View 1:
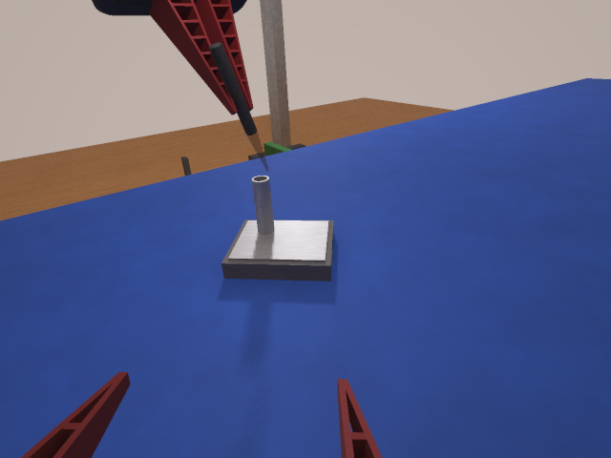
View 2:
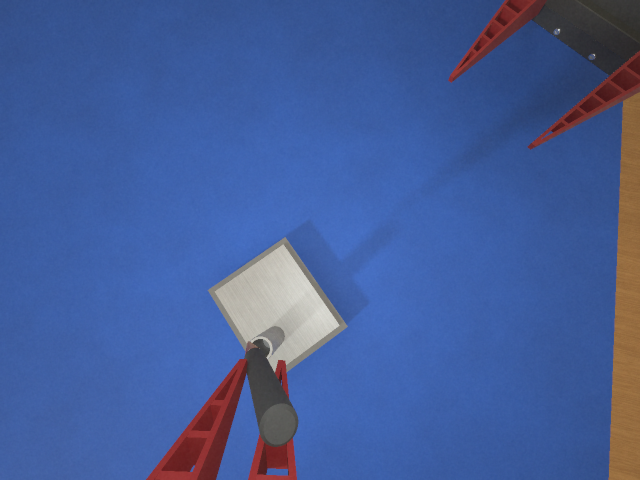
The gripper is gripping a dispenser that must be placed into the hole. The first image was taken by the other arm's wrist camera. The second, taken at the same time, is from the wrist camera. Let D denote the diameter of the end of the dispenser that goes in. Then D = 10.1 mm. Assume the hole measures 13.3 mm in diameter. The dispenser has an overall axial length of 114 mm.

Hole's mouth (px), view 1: [260, 178]
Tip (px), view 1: [267, 170]
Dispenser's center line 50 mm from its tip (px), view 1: [247, 123]
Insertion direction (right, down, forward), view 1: [0.05, 0.88, 0.48]
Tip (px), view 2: [248, 342]
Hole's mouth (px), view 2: [260, 349]
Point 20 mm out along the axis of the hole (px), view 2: [252, 355]
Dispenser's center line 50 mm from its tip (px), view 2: [256, 362]
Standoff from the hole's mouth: 0.0072 m
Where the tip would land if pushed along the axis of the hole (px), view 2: [251, 340]
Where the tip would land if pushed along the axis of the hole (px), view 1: [268, 177]
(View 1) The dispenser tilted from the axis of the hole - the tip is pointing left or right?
Right
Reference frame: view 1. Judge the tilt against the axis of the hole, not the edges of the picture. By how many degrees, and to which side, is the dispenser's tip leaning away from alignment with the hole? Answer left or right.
15.2 degrees, right
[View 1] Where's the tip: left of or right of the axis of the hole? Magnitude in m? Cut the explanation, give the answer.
Right, 0.0079 m
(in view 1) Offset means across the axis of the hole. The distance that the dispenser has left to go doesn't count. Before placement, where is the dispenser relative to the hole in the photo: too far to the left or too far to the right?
It's too far to the right.
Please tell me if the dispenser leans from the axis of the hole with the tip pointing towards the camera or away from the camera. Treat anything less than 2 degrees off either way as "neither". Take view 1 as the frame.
Away
